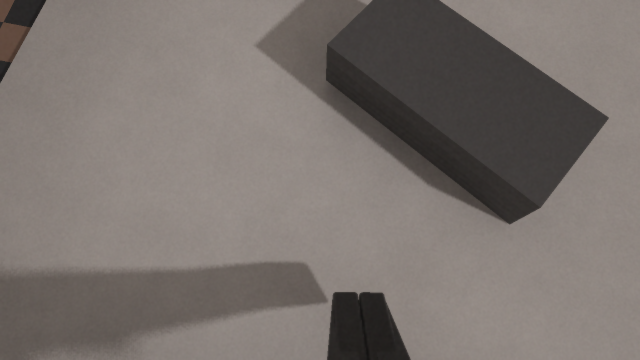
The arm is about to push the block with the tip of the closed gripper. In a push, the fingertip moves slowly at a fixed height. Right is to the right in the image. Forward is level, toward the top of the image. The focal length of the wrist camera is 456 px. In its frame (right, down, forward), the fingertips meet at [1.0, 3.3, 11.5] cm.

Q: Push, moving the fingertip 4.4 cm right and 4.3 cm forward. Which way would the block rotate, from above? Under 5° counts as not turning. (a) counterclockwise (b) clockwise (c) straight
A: a
